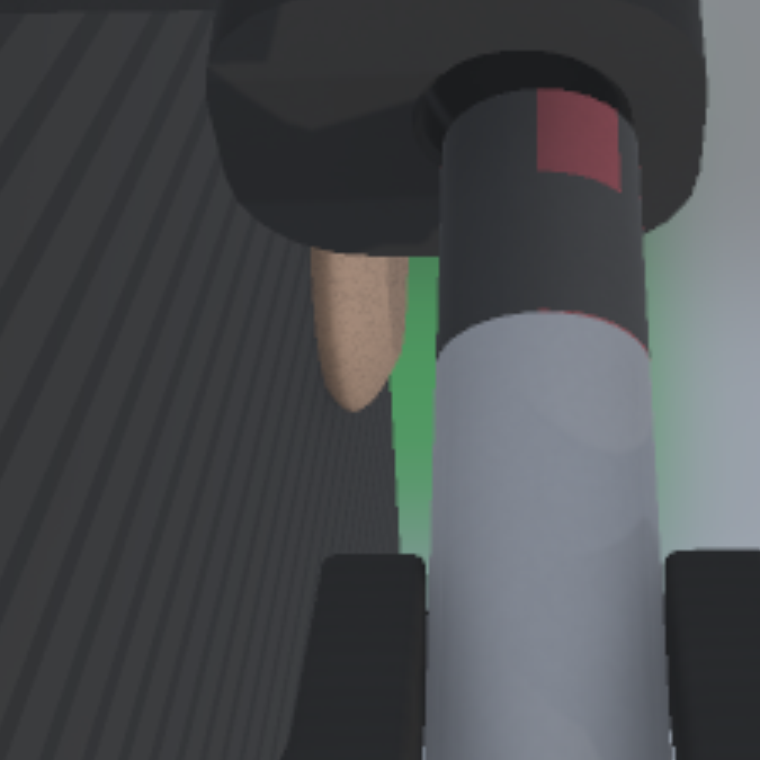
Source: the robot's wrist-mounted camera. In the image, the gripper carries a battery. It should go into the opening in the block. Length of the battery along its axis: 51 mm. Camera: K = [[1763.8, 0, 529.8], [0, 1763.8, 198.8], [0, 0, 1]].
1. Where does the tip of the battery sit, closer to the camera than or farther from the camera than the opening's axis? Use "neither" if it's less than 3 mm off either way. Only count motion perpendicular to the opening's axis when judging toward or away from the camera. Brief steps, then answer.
Leading end at [540, 148], opening at [522, 124]
Gap along the axis ≈ 1.5 mm
Pushed straight in, it lands at [539, 133]
Its miss has a component of 9.0 px farther from the camera
Scale that way ≈ 8.69 px/mm
Offset = 9.0 / 8.69 = 1.0 mm
Answer: neither

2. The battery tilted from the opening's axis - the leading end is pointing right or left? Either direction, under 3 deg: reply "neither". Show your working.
Leading end at [540, 148]
30 mm back along its center line: [544, 521]
If it were straight, that would be at [544, 521]
The difference has a component of 0.0 px left
At about 15.95 px/mm, that's 0.0 / 15.95 = 0.0 mm
Its back end leans asin(0.0 / 30) = 0° that way
Answer: neither

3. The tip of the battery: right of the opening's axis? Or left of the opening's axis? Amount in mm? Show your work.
Leading end at [540, 148], opening at [522, 124]
Gap along the axis ≈ 1.5 mm
Pushed straight in, it lands at [539, 133]
Its miss has a component of 17.6 px right
Scale that way ≈ 13.65 px/mm
Offset = 17.6 / 13.65 = 1.3 mm
Answer: 1.3 mm right

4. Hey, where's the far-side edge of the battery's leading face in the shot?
[540, 207]

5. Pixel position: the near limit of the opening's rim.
[521, 56]

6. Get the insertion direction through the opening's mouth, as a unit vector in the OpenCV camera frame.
[-0.01, -0.80, 0.60]

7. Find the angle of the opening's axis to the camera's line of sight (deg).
50

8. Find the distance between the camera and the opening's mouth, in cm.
12.9 cm
